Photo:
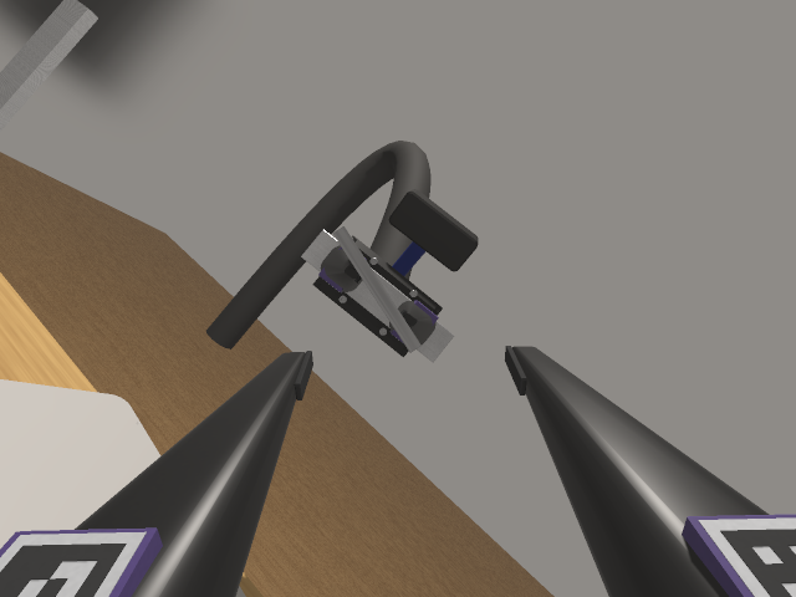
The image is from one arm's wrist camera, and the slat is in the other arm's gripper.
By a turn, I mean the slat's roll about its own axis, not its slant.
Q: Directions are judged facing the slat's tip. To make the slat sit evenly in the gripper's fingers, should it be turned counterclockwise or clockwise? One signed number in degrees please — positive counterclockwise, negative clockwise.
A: 18

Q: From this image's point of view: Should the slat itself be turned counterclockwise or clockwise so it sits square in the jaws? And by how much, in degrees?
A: counterclockwise, 18 deg

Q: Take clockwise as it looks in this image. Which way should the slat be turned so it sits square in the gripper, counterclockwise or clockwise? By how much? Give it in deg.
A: counterclockwise, 18 deg
